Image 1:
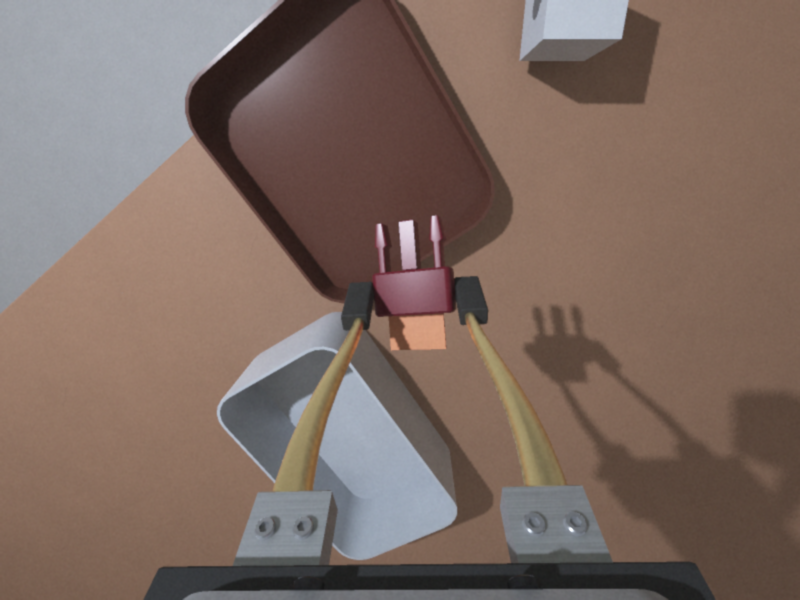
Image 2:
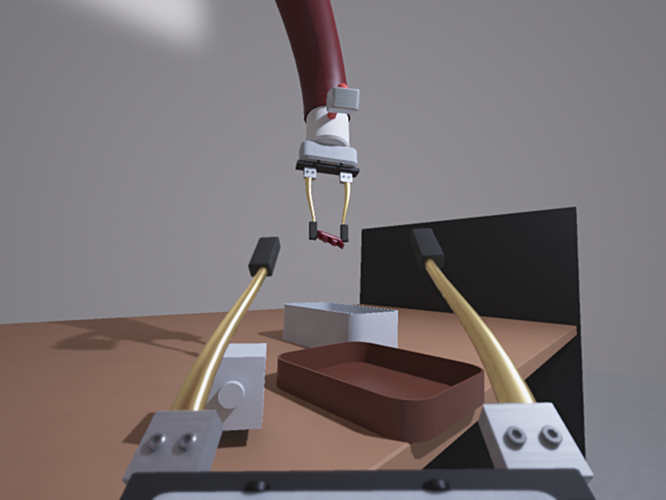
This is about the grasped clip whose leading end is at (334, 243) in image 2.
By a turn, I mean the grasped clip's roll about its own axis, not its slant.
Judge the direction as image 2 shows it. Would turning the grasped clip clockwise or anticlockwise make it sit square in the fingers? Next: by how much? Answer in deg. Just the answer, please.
anticlockwise, 15.9 degrees
